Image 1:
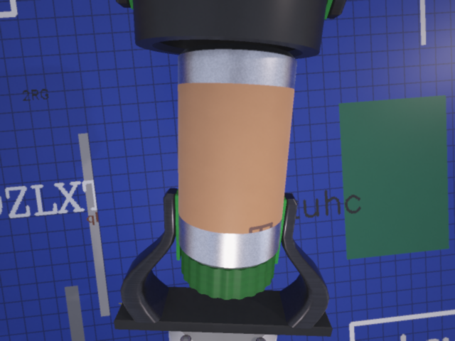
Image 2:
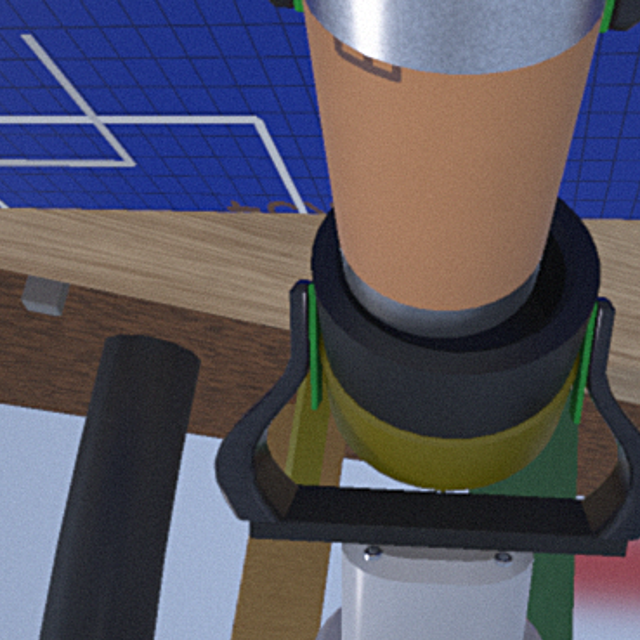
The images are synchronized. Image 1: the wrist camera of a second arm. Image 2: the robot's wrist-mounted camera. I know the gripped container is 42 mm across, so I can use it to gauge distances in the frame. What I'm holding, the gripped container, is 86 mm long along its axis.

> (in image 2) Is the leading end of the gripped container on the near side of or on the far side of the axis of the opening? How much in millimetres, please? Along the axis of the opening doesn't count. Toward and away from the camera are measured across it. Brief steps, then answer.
Image 2: leading end at x=440, y=262, opening at x=456, y=255
Image 1: leading end at x=237, y=55, opening at x=227, y=51
Let g be the gap along the axis, d the offset away from image 2's camera, and s the offset to the right in image 2
s ≈ -3.5 mm
In image 2 it looks -1.8 mm out along the axis: 0.71 g + 0.7 d + 0.01 s = -1.8
In image 1 it looks 1.1 mm out along the axis: 0.99 g + 0.1 d = 1.1
Solving: g = 1.5 mm, d = -4.1 mm
So: near side, 4.1 mm
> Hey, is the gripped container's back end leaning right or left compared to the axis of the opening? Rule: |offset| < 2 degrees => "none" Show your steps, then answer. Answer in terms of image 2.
Leading end at x=440, y=262
50 mm back along its center line: x=451, y=40
If it were straight, that would be at x=453, y=27
The difference has a component of 1.3 px left
At about 6.61 px/mm, that's 1.3 / 6.61 = 0.2 mm
Its back end leans asin(0.2 / 50) = 0° that way
So: none
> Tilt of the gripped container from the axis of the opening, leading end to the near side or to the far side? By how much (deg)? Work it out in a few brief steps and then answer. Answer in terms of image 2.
Leading end at x=440, y=262
50 mm back along its center line: x=451, y=40
If it were straight, that would be at x=453, y=27
The difference has a component of 13.2 px to the near side
At about 3.61 px/mm, that's 13.2 / 3.61 = 3.7 mm
Its back end leans asin(3.7 / 50) = 4° that way, so its leading end points to the far side
So: far side, 4 degrees
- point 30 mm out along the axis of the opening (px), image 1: x=224, y=132
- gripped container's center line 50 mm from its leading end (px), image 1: x=231, y=188
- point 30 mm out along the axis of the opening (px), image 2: x=466, y=137
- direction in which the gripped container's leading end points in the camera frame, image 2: [-0.04, 0.45, 0.89]
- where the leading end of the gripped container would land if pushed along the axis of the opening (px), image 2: x=440, y=267
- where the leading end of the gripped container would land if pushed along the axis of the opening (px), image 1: x=237, y=50
